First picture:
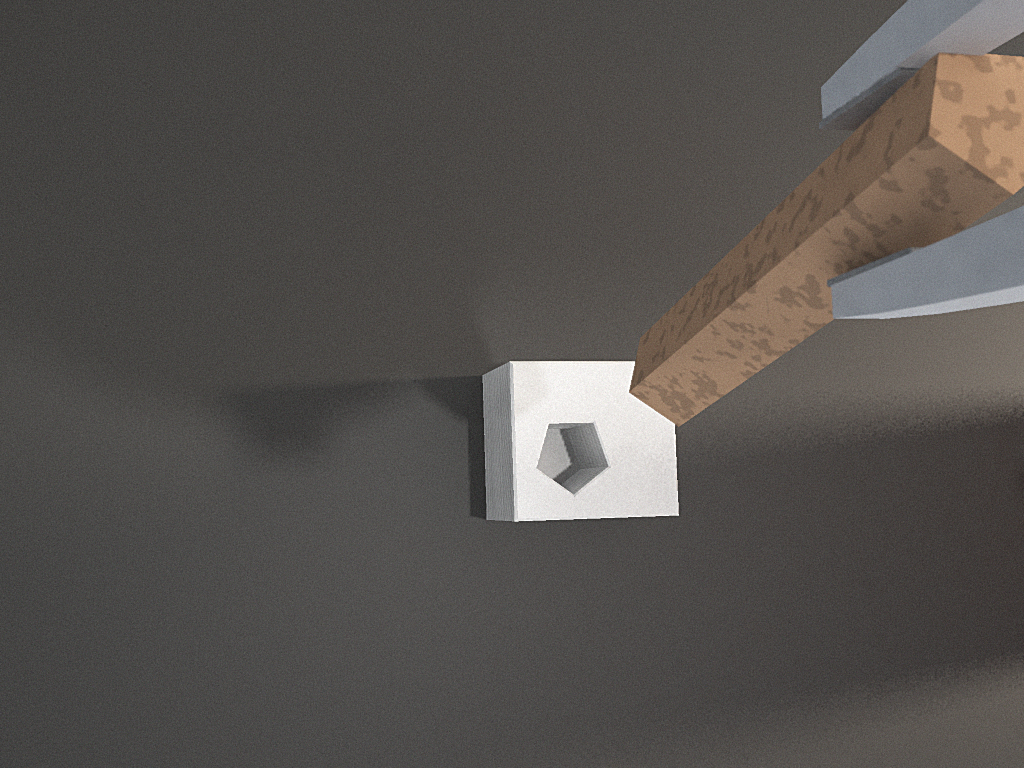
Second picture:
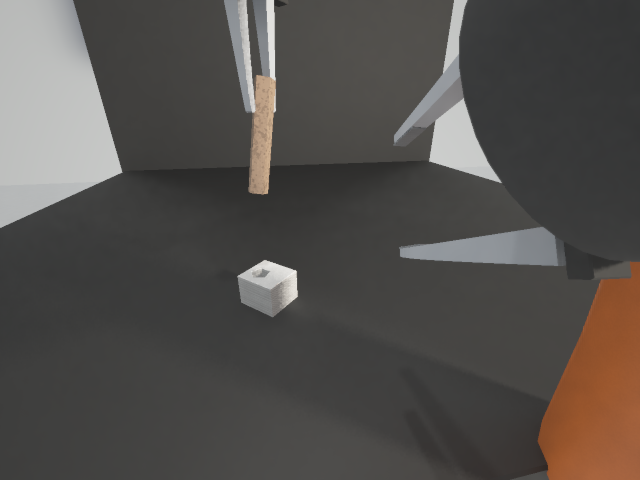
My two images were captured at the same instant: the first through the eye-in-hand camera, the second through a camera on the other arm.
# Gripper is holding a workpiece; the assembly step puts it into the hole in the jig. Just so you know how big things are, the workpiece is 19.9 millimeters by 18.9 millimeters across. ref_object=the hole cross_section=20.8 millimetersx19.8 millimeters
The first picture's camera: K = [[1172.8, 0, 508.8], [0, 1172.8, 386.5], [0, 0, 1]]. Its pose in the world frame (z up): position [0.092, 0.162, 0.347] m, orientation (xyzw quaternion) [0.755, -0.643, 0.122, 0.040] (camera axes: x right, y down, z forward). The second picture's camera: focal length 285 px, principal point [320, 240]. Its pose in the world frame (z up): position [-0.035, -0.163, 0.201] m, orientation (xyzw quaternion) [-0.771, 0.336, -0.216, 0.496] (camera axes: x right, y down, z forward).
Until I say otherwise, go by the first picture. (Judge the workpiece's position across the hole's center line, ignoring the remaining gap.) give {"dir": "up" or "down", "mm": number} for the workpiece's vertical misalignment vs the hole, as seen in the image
{"dir": "up", "mm": 13.0}

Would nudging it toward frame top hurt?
Yes

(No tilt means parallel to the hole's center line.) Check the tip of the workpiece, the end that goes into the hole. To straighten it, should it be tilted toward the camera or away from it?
Away from it

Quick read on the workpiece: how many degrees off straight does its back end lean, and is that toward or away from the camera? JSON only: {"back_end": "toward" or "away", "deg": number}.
{"back_end": "away", "deg": 2.9}

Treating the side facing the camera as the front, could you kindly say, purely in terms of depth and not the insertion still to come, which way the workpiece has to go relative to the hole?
Toward the back

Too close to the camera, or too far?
Too close.

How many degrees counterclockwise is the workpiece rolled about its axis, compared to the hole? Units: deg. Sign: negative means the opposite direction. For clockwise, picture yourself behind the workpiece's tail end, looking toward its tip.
-0.3

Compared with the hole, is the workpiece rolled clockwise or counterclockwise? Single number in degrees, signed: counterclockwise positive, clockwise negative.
-0.3

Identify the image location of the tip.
[673, 377]

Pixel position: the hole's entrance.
[572, 454]

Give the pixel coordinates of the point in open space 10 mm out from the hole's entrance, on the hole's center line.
[583, 453]

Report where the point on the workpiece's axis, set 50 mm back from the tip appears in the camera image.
[785, 286]

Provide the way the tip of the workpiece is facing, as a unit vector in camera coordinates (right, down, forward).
[-0.24, 0.29, 0.93]

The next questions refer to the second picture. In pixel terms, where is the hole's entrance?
[260, 272]

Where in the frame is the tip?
[257, 192]

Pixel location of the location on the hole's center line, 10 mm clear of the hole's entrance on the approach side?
[259, 265]

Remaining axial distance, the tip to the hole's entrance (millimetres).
87.6 mm

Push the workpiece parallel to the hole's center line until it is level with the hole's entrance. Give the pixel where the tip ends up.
[264, 267]

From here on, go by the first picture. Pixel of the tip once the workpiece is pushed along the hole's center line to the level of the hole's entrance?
[555, 410]
